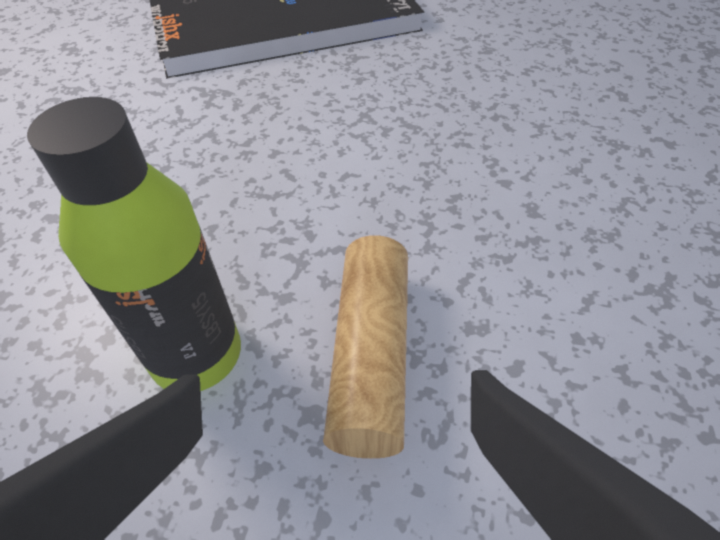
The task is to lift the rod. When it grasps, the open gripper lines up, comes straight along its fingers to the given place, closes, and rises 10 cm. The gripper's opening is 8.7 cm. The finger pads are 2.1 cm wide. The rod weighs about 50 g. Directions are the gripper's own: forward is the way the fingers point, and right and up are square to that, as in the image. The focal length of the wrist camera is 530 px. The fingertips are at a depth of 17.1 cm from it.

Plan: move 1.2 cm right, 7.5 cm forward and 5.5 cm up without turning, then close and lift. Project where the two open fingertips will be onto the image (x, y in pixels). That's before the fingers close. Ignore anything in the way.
[271, 227] and [463, 223]

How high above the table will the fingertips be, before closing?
5.2 cm

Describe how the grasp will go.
The fingers miss it, and close on air.

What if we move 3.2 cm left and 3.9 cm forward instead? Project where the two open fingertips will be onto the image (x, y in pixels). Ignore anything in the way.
[149, 372] and [369, 368]

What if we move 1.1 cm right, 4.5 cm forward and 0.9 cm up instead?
[260, 343] and [475, 340]

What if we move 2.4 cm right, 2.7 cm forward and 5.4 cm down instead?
[292, 515] and [519, 512]

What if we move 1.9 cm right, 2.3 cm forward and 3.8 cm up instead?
[269, 278] and [512, 274]
